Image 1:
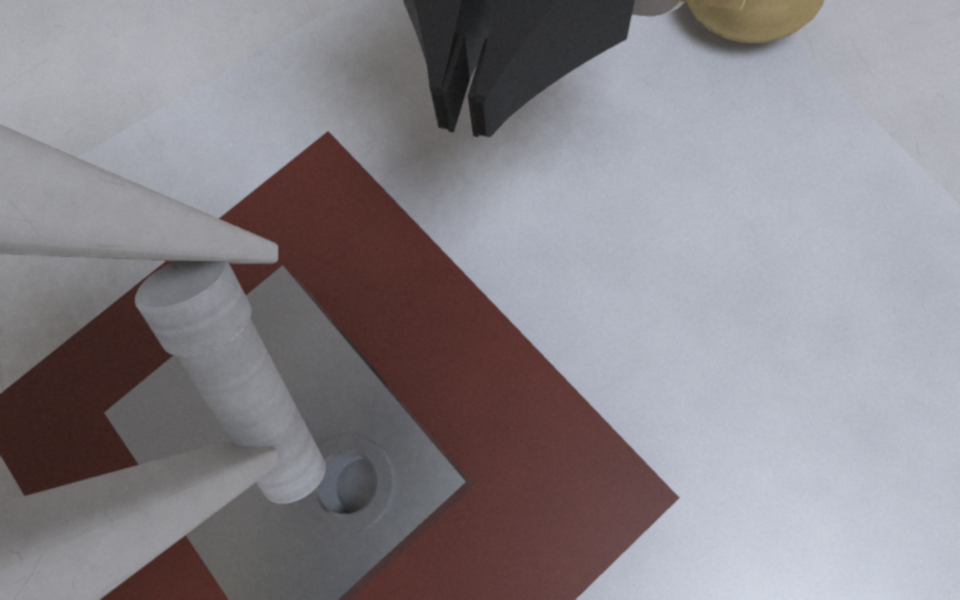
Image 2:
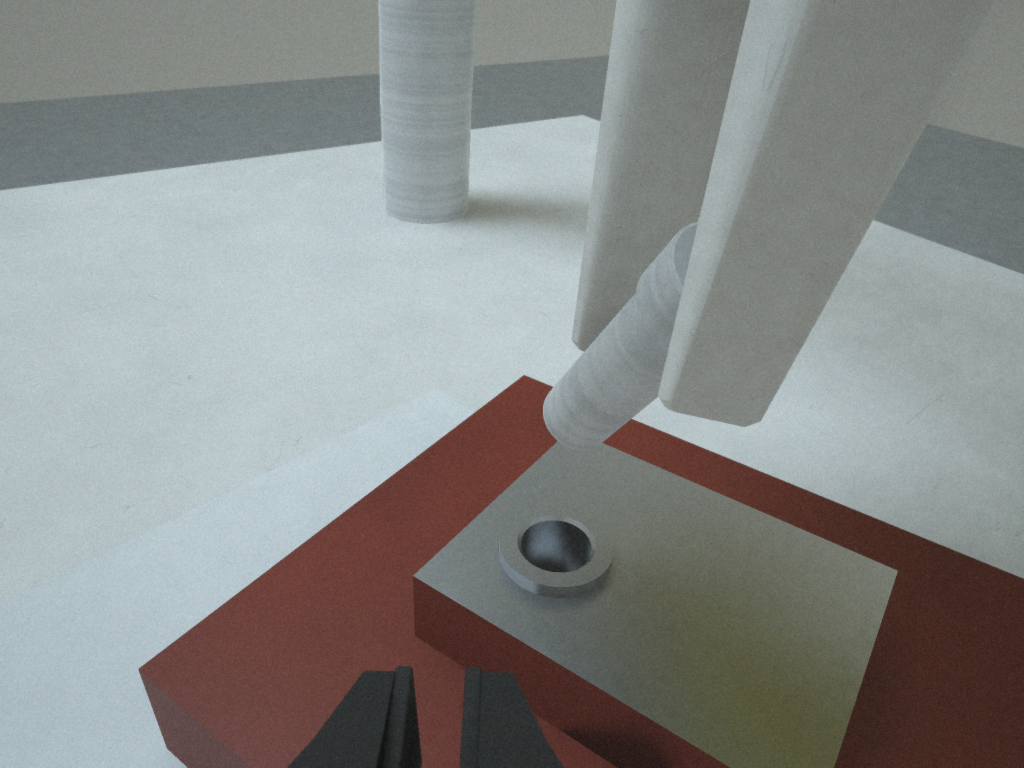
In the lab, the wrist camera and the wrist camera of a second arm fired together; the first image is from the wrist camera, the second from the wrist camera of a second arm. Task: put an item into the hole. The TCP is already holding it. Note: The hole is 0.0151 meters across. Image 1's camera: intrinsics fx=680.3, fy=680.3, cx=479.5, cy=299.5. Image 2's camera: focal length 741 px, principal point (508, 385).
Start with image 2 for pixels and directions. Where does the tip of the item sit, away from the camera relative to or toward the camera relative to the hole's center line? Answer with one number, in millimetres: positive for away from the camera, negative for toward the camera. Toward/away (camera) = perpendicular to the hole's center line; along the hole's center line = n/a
0.6
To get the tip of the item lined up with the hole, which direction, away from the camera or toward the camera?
toward
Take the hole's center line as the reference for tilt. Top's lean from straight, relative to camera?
30° toward the camera.
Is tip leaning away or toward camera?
away
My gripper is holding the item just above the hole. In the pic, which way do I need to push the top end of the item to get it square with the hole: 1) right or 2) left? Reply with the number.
2
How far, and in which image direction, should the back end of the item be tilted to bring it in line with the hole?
18° to the left
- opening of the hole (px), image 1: (345, 483)
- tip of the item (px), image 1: (294, 475)
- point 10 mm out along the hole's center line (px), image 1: (333, 481)
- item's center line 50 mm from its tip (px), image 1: (185, 287)
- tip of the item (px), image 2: (577, 415)
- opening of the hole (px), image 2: (556, 542)
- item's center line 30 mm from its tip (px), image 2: (649, 345)
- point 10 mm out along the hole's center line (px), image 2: (560, 507)
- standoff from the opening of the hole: 33.0 mm
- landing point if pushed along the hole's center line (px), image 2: (561, 541)
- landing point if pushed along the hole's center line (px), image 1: (340, 483)
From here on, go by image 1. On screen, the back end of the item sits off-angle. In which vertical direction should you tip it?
Down
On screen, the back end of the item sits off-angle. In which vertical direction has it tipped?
Up
